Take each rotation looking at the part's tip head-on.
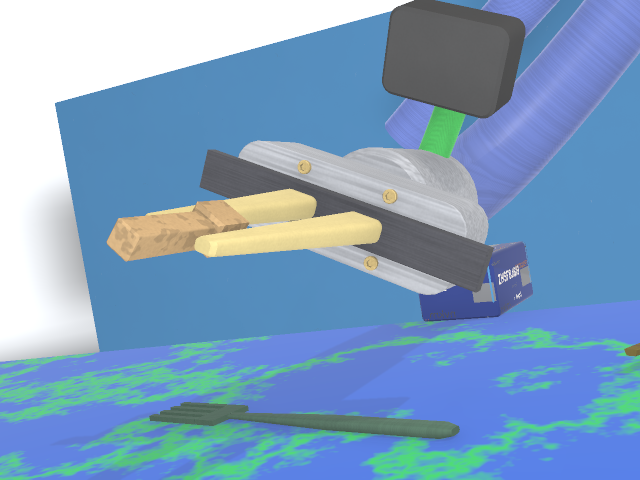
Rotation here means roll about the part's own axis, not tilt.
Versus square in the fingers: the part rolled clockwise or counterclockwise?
Clockwise
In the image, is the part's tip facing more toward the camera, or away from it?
Toward
